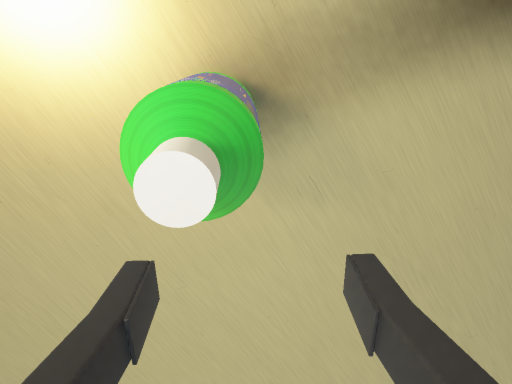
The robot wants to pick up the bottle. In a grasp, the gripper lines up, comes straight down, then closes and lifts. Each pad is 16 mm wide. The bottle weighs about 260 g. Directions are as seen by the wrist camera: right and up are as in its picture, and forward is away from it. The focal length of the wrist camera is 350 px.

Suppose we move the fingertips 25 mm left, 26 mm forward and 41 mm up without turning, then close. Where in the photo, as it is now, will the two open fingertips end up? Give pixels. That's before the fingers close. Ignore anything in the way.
[115, 164] and [269, 161]

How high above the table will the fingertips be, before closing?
110 mm

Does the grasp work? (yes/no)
yes
